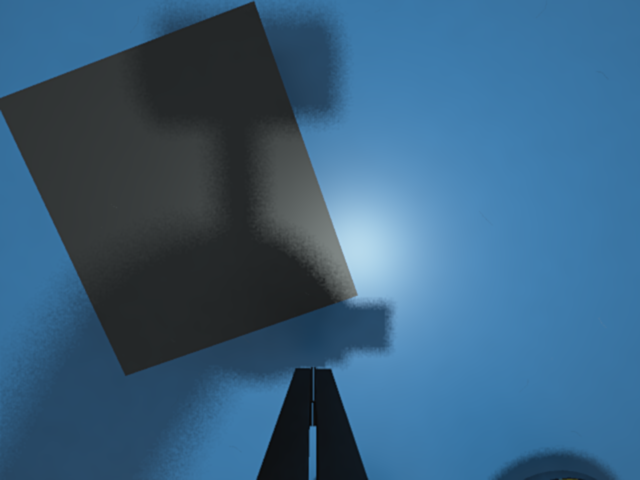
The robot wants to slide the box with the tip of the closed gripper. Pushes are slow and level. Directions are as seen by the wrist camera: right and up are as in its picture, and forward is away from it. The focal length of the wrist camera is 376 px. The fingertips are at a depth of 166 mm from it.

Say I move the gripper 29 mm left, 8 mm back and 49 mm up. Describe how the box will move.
It slides along with almost no turn.

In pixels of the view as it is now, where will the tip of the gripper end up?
(244, 268)

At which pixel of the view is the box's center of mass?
(201, 199)

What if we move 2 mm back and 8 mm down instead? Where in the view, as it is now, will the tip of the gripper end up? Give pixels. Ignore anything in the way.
(313, 398)
